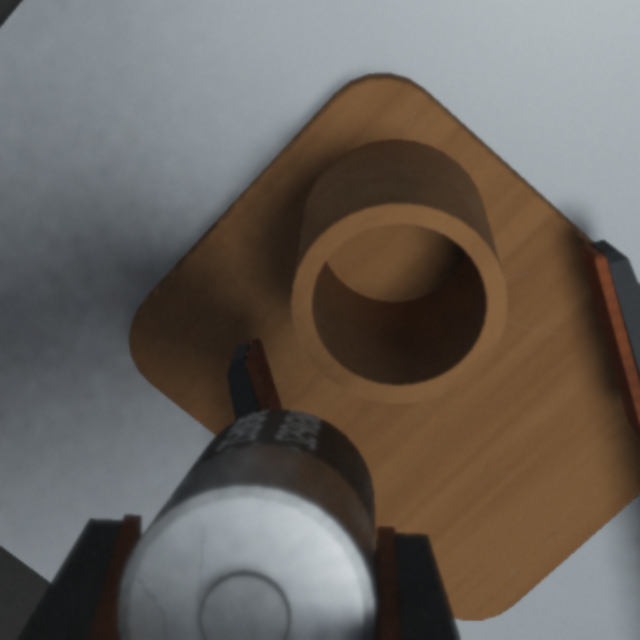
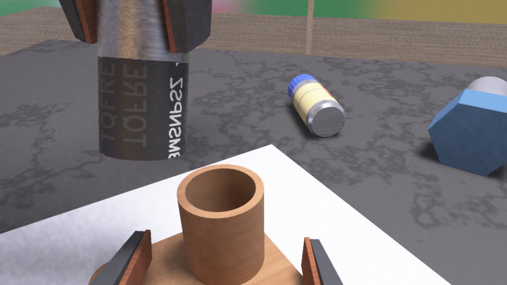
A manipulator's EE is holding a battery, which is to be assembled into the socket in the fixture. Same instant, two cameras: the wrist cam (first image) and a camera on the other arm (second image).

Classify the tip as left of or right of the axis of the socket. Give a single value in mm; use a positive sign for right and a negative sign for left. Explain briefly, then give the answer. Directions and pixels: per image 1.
Tip at (281, 502), socket at (399, 306)
Gap along the axis ≈ 25.5 mm
Pushed straight in, it lands at (291, 415)
Its miss has a component of 103.1 px left
Scale that way ≈ 6.42 px/mm
Offset = 103.1 / 6.42 = 16.1 mm
Answer: -16.1

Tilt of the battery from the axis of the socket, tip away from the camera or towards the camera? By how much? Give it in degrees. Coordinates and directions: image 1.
19° away

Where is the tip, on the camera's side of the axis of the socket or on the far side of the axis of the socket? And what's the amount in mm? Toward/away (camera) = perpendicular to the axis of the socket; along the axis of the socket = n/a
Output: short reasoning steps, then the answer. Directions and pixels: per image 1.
Image 1: tip at (281, 502), socket at (399, 306)
Image 2: tip at (143, 150), socket at (220, 188)
Let g be the gap along the axis, d the offset away from image 1's camera, and s the offset to the right in image 1
s ≈ -16.1 mm
In image 1 it looks 26.2 mm out along the axis: 0.39 g + 0.92 d + 0.1 s = 26.2
In image 2 it looks 14.0 mm out along the axis: 0.79 g - 0.55 d - 0.27 s = 14.0
Solving: g = 25.7 mm, d = 19.3 mm
Answer: 19.3 mm to the far side
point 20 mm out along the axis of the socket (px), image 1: (402, 362)
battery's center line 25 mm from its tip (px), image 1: (266, 549)
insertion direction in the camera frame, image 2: [0.02, 0.86, 0.51]
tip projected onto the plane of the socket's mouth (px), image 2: (156, 212)
